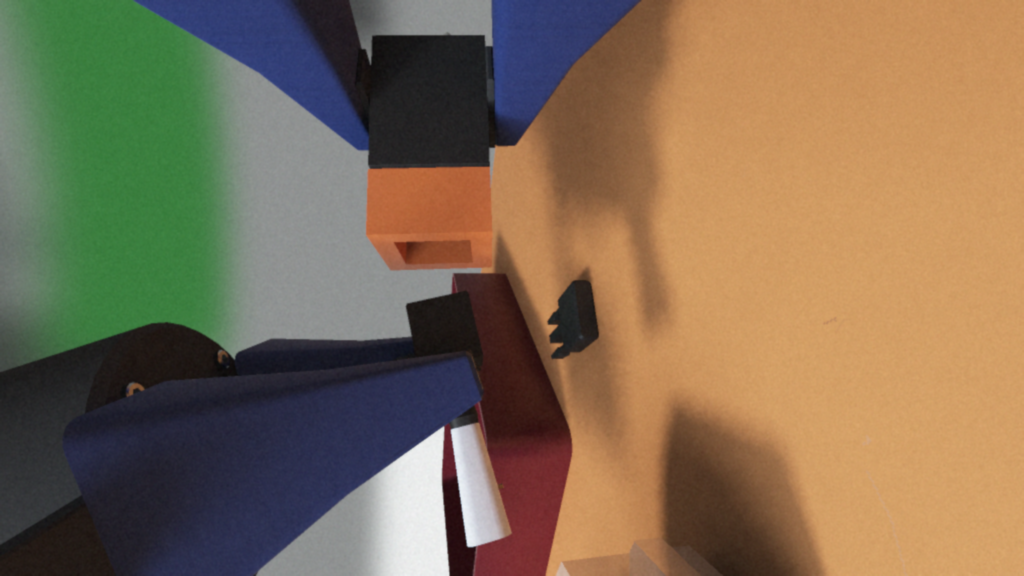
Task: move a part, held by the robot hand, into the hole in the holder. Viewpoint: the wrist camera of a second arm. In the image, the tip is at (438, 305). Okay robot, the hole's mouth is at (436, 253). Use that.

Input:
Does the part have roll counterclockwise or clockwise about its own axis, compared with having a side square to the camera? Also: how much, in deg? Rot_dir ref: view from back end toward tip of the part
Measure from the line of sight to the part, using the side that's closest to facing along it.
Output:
0°

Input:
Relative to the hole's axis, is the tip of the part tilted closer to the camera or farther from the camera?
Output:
farther

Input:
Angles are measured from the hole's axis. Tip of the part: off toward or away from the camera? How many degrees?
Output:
Away, 5°

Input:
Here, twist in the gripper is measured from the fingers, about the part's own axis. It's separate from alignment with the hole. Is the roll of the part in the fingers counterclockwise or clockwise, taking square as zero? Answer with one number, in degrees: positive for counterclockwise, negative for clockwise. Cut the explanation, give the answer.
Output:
-4

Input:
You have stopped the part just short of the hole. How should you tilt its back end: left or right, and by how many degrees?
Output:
Left, 11°

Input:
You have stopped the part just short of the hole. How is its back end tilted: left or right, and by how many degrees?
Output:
Right, 11°

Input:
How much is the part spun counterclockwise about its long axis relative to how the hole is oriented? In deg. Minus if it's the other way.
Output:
-2

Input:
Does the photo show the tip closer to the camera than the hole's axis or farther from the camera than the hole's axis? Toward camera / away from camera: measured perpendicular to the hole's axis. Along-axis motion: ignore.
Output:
farther

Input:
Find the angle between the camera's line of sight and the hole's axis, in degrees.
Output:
72

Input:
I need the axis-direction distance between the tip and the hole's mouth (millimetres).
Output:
8.1

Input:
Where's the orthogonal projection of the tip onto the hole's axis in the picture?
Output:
(436, 289)

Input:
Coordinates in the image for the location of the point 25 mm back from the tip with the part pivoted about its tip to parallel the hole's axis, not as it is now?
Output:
(439, 409)

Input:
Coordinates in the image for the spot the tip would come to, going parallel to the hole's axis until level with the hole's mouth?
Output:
(438, 273)
